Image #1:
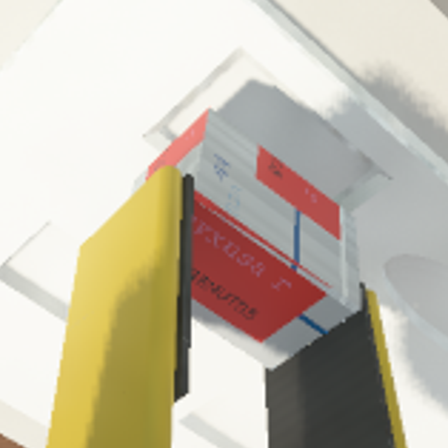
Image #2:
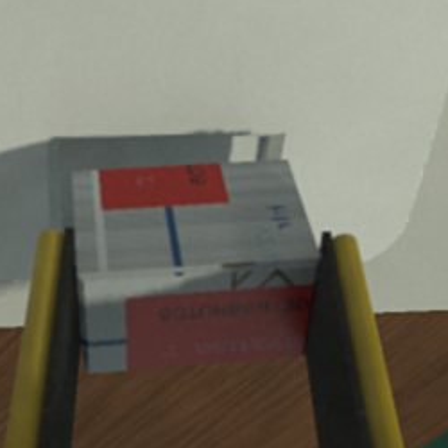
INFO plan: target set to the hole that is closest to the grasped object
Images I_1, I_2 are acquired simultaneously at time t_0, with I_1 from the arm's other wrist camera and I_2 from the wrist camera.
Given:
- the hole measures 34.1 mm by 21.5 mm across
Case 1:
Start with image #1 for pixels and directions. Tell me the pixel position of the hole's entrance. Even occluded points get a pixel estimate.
[268, 159]

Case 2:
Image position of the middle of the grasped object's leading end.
[245, 196]

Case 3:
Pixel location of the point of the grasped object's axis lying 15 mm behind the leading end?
[239, 254]

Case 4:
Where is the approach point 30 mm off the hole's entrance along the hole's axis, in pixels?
[263, 275]

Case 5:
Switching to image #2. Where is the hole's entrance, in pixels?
[163, 196]

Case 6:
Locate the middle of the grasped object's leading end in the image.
[179, 211]

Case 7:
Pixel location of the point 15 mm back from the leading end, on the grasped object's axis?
[191, 279]

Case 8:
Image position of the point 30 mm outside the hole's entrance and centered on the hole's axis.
[184, 333]

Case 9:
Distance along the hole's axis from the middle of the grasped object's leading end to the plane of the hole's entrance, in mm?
8 mm

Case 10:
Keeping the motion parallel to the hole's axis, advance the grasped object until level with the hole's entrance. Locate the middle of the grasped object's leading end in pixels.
[173, 177]

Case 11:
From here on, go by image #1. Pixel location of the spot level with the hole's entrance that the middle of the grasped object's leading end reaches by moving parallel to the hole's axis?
[247, 167]

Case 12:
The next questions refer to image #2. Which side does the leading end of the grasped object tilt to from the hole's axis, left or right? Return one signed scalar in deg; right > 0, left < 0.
-1

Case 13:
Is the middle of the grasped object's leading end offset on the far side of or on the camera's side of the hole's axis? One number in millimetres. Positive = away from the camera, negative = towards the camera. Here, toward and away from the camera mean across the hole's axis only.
-4

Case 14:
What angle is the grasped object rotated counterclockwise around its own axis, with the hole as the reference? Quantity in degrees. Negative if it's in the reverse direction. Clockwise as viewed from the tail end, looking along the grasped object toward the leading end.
2

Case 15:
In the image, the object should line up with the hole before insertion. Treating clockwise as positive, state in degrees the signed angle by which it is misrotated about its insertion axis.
-2°

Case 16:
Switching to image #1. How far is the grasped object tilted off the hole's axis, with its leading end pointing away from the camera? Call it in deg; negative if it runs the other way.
0

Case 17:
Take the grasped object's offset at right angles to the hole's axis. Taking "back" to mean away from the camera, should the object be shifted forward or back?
forward

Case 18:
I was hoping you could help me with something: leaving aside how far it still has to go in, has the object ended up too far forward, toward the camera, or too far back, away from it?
back
